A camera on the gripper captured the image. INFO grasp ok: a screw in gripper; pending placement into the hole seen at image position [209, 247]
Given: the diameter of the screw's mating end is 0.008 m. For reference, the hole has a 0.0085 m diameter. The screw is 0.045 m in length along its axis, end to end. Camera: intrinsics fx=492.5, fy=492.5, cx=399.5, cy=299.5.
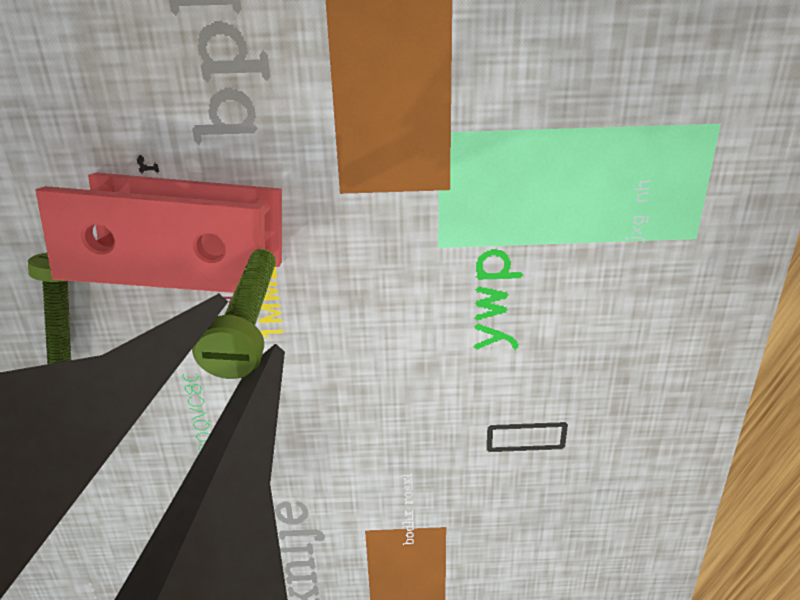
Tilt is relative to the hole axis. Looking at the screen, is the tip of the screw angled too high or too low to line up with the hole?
Too high

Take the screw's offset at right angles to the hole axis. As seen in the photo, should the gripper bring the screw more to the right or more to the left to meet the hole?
It should bring it more to the left.

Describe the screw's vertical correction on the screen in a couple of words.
Move it up

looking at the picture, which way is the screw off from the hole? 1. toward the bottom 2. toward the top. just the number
1

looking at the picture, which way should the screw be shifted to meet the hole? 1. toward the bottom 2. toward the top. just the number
2
